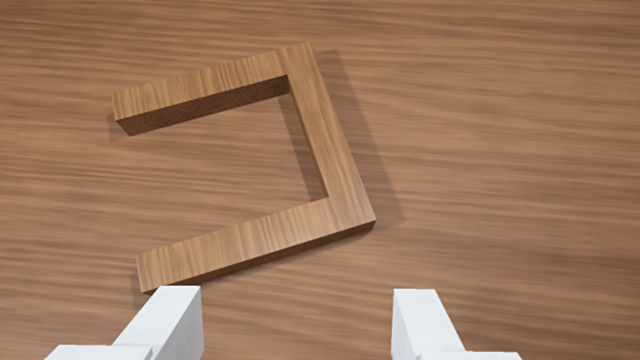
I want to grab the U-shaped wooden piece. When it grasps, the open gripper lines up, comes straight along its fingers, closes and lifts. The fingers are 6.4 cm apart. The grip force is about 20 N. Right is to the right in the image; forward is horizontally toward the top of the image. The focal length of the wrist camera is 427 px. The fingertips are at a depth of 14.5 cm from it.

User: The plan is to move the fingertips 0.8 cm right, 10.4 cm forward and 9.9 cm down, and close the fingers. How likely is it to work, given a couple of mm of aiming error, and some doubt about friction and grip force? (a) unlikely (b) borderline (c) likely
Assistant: a

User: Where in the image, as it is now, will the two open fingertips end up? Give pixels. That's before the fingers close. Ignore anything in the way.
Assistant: (273, 160) and (372, 161)

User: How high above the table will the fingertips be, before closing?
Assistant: 3.8 cm

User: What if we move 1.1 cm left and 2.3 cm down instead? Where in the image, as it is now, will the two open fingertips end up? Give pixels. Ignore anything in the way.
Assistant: (191, 320) and (355, 323)

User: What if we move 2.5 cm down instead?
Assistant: (220, 320) and (382, 323)

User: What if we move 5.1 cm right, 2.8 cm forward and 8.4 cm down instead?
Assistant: (341, 274) and (459, 275)
